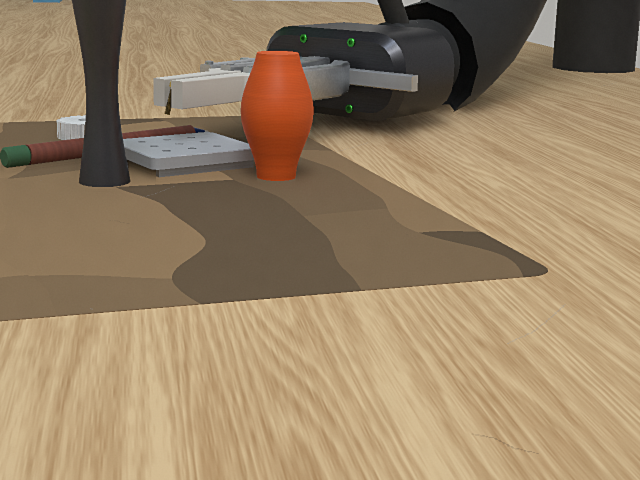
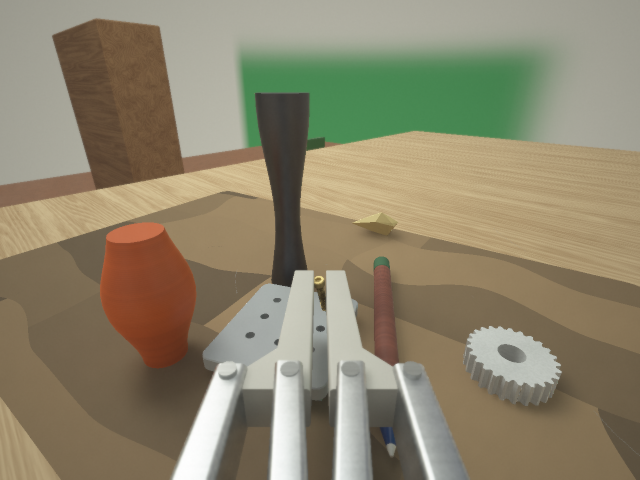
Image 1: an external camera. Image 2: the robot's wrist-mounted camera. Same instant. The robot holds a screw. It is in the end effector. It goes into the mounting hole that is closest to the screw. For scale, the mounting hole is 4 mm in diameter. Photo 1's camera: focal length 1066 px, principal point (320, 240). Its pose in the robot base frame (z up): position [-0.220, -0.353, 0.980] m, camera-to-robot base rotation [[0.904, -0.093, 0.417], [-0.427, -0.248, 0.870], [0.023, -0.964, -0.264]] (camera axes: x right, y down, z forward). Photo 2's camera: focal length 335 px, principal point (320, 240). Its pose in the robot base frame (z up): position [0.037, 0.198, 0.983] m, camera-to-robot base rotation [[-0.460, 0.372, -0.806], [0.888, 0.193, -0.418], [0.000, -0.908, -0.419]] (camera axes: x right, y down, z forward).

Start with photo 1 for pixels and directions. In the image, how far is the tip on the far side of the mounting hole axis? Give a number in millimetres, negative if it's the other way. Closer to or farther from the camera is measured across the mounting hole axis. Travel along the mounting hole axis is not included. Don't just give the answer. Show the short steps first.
Photo 1: tip at (166, 114), mounting hole at (166, 139)
Photo 2: tip at (325, 308), mounting hole at (320, 328)
Let g be the gap along the axis, d the offset away from photo 1's camera, and s the offset to the right in photo 1
s ≈ 0.2 mm
In photo 1 it looks 12.3 mm out along the axis: 0.98 g + 0.17 d = 12.3
In photo 2 it looks 1.9 mm across the axis (right is positive): 0.71 d - 0.7 s = 1.9
Solving: g = 12.1 mm, d = 2.9 mm
Final answer: 2.9
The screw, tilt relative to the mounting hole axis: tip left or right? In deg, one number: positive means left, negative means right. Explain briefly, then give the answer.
Tip at (166, 114)
10 mm back along its center line: (171, 94)
If it were straight, that would be at (166, 93)
The difference has a component of 5.3 px right
At about 2.08 px/mm, that's 5.3 / 2.08 = 2.5 mm
Its rear end leans asin(2.5 / 10) = 14° that way, so its tip points left
Final answer: 14
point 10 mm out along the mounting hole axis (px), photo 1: (166, 119)
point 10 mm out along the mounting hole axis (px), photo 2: (320, 309)
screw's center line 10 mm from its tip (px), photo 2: (320, 291)
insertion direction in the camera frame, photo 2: [0.00, 0.91, 0.42]
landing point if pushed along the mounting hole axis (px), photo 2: (324, 331)
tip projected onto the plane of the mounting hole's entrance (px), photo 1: (167, 138)
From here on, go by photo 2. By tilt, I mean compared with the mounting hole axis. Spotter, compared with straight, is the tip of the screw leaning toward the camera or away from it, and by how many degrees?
Away from the camera, 11°
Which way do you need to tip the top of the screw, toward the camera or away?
away
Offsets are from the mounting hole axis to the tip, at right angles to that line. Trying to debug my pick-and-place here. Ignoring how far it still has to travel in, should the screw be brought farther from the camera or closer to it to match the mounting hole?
Farther
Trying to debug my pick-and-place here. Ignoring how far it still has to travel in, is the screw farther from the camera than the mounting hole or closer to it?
Closer
